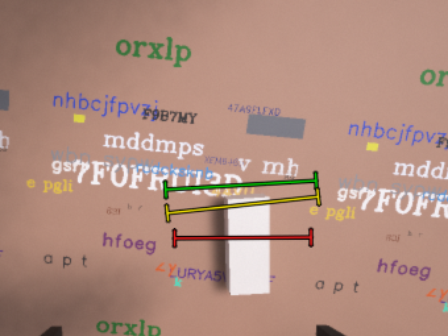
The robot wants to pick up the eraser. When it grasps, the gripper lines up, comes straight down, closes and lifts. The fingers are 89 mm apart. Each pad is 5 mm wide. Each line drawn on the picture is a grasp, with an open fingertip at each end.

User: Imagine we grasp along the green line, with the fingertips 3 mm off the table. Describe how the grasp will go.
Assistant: The fingers miss it, and close on air.
